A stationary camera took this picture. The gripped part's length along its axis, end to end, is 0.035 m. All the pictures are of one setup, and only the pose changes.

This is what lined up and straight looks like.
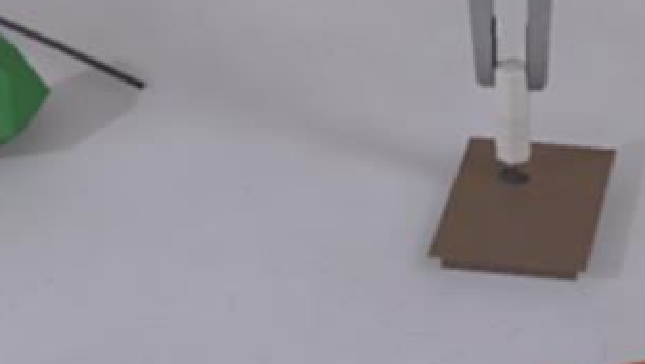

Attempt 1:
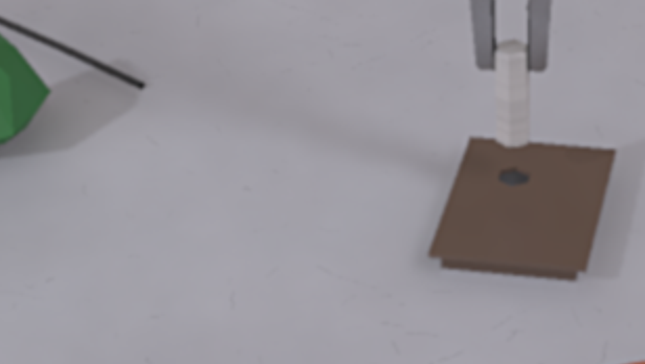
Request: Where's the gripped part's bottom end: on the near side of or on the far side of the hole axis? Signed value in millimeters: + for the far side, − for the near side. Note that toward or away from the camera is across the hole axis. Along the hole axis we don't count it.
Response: 0.0
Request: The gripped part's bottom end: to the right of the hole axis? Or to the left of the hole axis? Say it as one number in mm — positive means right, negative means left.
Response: 0.0
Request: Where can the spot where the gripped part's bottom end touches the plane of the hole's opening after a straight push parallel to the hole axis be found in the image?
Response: (514, 176)
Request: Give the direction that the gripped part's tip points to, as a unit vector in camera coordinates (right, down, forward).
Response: [-0.01, 0.77, 0.63]

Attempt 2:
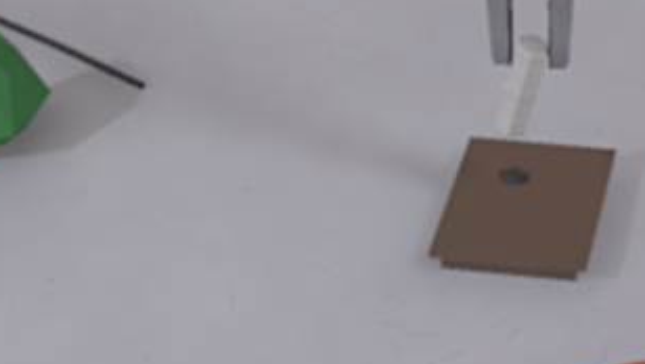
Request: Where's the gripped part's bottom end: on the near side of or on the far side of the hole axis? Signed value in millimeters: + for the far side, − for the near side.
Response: -5.3
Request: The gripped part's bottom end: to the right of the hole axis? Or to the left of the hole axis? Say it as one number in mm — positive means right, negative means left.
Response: -1.0
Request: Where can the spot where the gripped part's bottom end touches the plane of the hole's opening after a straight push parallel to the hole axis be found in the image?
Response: (511, 185)
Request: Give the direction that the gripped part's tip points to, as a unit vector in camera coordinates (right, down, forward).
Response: [-0.24, 0.66, 0.71]

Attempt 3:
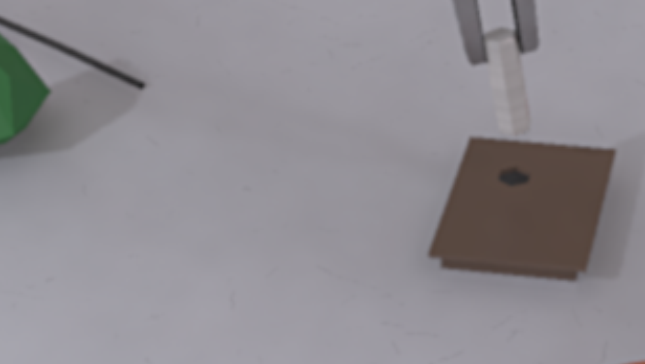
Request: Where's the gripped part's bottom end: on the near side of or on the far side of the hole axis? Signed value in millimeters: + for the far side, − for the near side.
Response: 3.0
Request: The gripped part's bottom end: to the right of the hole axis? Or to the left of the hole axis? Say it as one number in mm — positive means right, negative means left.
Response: 0.7
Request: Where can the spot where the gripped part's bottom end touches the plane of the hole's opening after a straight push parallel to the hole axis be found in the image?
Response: (516, 171)
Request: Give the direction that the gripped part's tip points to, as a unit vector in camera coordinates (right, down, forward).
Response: [0.13, 0.79, 0.60]

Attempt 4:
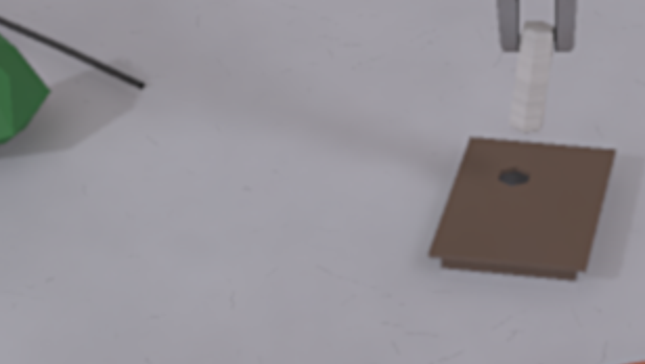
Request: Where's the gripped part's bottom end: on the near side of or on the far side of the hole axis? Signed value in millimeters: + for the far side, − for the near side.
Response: -5.2
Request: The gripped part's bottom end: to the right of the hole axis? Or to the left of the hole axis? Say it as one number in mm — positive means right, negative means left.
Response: 4.1
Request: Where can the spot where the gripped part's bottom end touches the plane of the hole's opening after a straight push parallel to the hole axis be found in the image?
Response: (526, 185)
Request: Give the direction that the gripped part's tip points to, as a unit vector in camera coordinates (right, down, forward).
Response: [-0.13, 0.84, 0.53]

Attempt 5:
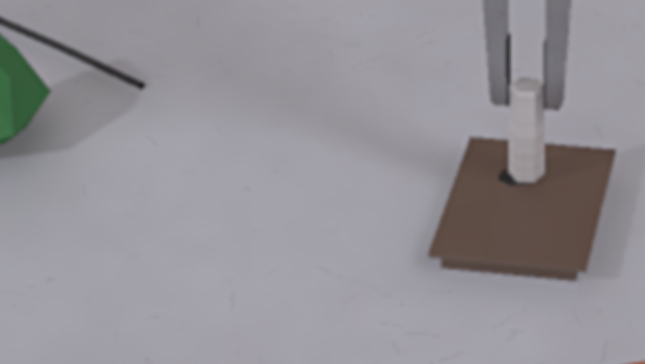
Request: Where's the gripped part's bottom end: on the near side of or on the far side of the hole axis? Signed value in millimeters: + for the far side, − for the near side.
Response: -0.6
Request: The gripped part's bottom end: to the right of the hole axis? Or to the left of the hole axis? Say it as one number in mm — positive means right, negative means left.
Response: 4.1
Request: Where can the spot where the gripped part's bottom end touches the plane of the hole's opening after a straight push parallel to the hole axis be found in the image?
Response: (526, 177)
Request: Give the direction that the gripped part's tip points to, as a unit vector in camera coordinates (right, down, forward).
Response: [-0.02, 0.77, 0.63]

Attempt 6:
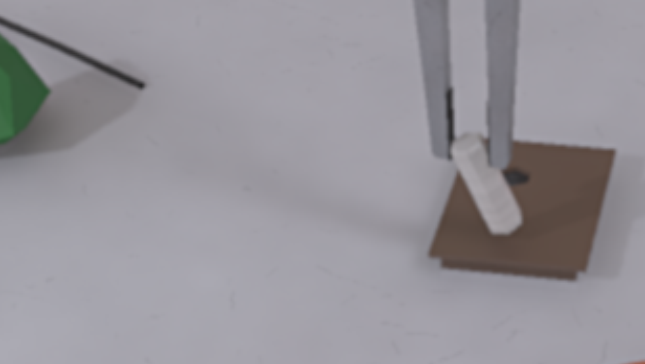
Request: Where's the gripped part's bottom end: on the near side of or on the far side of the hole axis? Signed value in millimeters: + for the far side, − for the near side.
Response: -33.1
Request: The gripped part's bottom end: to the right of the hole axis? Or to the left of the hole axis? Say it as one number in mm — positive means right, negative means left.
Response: -2.6
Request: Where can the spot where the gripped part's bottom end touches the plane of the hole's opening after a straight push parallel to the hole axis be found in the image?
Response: (507, 235)
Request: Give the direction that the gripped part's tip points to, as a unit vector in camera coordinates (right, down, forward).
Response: [0.34, 0.68, 0.65]

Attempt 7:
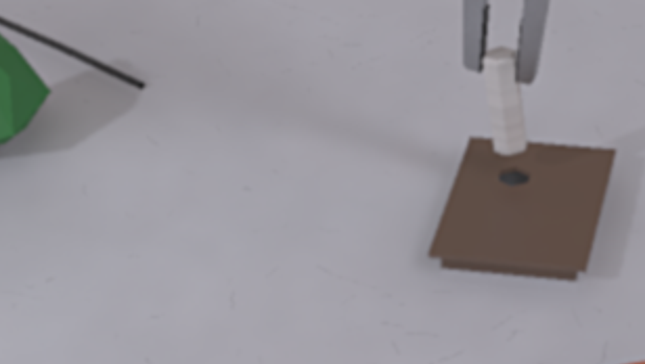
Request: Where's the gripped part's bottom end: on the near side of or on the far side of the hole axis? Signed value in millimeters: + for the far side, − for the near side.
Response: 3.7
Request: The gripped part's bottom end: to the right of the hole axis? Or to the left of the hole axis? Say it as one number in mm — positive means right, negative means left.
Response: -0.8
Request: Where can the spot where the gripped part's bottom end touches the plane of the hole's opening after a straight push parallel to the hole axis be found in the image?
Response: (511, 170)
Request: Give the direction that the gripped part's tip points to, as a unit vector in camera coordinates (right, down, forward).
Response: [0.09, 0.82, 0.57]
